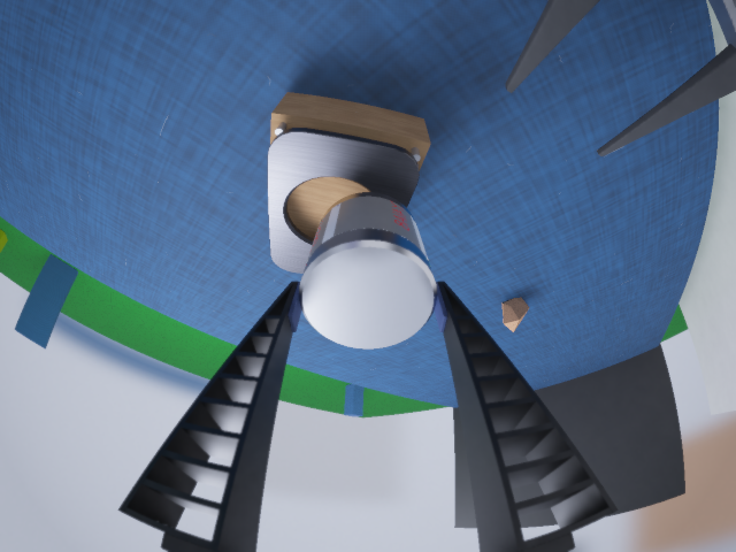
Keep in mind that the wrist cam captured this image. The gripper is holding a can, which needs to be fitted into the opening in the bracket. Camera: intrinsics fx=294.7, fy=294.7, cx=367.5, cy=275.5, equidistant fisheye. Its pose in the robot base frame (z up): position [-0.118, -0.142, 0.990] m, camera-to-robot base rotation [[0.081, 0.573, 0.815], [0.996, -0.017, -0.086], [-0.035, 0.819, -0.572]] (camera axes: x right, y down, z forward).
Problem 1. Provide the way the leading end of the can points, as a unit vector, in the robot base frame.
[0.35, -0.06, -0.94]
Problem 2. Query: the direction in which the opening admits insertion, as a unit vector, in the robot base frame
[0.00, 0.00, -1.00]
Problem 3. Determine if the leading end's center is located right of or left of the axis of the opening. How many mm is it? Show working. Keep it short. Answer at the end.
Leading end at (368, 238), opening at (332, 217)
Gap along the axis ≈ 18.8 mm
Pushed straight in, it lands at (368, 218)
Its miss has a component of 36.1 px right
Scale that way ≈ 1.45 px/mm
Offset = 36.1 / 1.45 = 24.9 mm
Answer: 24.9 mm right
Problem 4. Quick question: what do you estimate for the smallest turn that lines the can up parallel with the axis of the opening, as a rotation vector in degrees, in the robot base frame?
[4, 20, 0]
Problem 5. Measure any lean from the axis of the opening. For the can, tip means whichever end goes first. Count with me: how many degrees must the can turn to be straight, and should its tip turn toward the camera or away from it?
21 degrees, toward the camera.
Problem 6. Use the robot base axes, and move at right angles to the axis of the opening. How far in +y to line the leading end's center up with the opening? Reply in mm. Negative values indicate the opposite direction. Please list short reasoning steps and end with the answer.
Move right ≈ -24.9 mm, along [0.20, 0.98, 0.00]
Move away from the camera ≈ 2.6 mm, along [0.98, -0.20, 0.00]
y: -24.9 × 0.98 + 2.6 × -0.2 = -24.9 mm
Answer: -24.9
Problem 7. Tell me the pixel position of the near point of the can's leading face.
(374, 194)
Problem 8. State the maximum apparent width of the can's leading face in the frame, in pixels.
94
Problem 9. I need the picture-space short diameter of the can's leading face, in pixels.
83
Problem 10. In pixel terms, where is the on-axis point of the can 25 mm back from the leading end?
(368, 258)
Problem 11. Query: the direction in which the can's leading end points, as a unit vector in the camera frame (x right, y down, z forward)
[0.00, -0.57, 0.82]
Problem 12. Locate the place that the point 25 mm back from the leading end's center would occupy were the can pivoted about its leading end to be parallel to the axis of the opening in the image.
(366, 270)
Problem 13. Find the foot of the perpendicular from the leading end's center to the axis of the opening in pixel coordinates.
(329, 237)
